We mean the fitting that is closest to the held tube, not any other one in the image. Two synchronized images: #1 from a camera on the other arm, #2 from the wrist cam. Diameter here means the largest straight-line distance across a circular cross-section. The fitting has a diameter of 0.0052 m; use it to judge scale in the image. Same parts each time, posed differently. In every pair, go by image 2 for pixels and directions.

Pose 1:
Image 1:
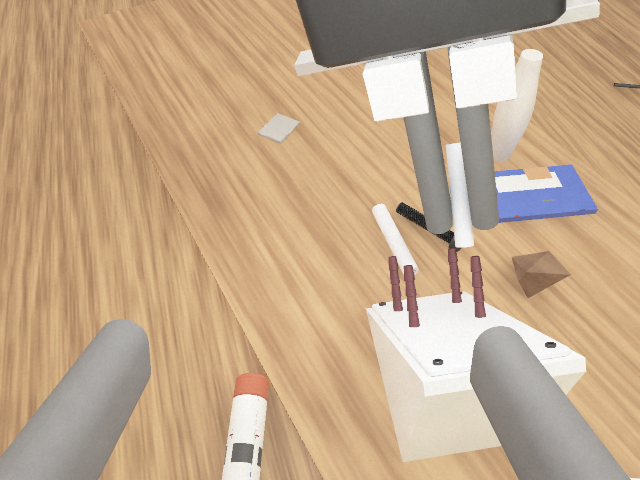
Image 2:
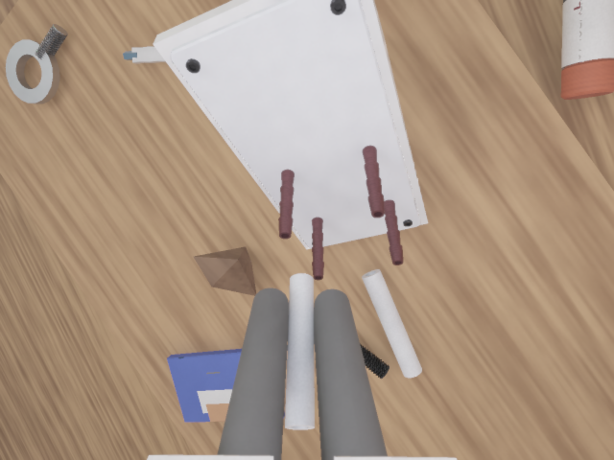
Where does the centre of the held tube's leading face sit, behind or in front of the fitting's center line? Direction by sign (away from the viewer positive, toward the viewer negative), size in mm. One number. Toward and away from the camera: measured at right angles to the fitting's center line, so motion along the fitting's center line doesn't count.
-1
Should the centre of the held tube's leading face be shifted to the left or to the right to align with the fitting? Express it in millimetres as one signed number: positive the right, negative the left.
+7

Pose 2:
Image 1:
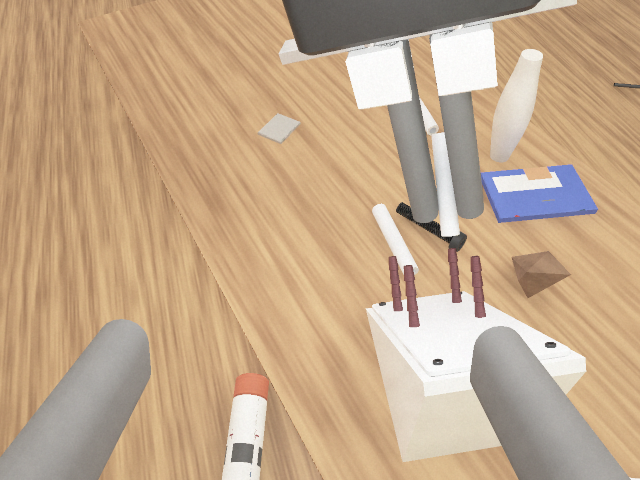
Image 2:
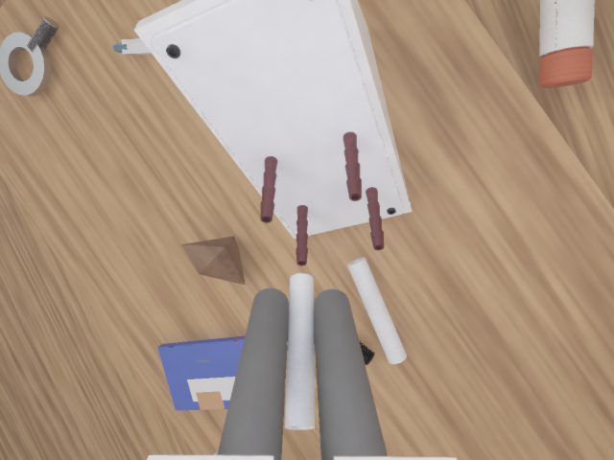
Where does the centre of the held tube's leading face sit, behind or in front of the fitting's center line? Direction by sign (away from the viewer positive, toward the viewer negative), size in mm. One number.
0
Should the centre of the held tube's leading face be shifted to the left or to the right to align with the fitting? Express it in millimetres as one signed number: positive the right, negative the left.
0
